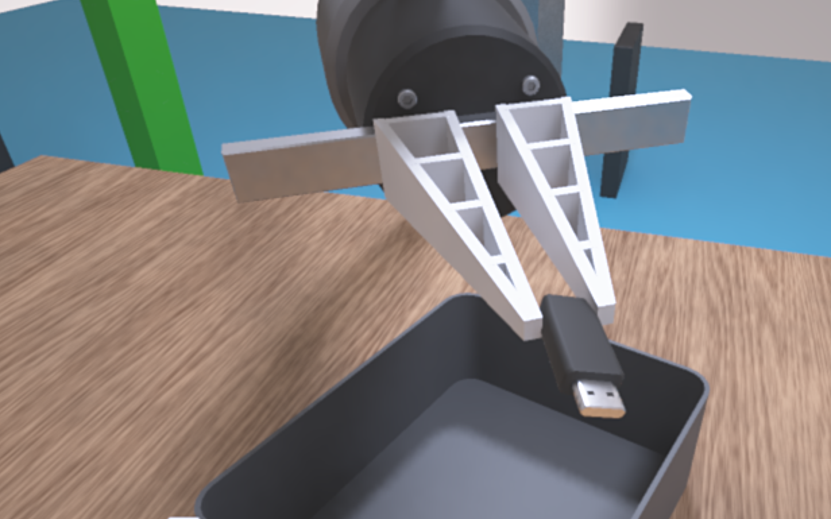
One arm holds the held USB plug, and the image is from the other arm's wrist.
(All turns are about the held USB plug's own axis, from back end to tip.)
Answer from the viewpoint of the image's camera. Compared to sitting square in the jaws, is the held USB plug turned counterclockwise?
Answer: no
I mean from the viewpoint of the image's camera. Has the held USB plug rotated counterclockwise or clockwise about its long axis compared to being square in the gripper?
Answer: clockwise
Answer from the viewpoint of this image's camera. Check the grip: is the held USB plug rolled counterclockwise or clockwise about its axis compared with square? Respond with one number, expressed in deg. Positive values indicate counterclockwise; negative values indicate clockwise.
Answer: -16
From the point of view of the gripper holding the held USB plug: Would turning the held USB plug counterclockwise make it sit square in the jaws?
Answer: no
